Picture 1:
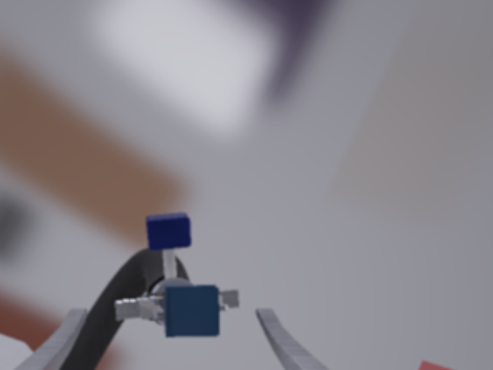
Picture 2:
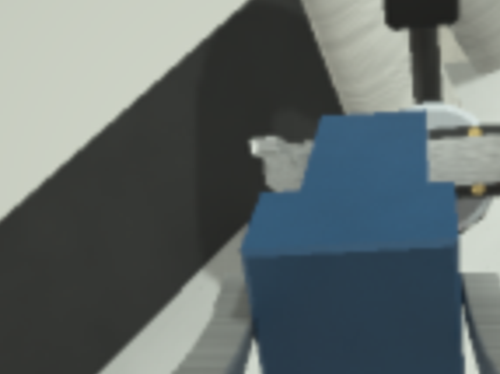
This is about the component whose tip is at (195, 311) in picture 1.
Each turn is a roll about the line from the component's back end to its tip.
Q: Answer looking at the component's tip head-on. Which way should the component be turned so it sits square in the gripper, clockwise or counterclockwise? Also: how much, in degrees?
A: 5° counterclockwise
